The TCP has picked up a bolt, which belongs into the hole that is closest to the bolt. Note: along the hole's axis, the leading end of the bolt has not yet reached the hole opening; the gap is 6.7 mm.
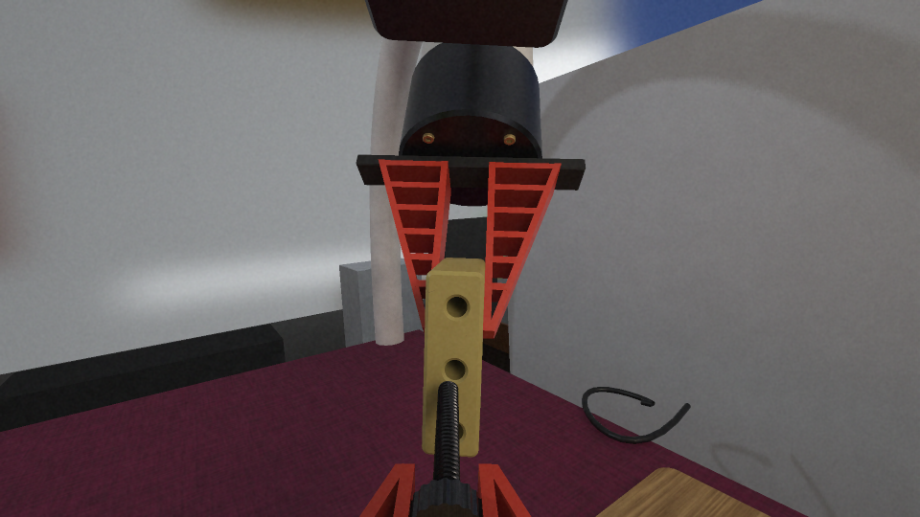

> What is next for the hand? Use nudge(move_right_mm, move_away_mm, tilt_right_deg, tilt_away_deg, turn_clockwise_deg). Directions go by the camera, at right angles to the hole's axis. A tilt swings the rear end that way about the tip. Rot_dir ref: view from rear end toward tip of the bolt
nudge(0.7, -3.0, -8, -12, 0)
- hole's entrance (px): (454, 371)
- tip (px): (448, 389)
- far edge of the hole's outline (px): (452, 380)
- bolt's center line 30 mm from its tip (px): (446, 476)
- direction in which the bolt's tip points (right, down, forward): [-0.02, -0.30, 0.95]
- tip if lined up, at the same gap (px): (452, 379)
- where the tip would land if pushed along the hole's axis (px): (450, 379)
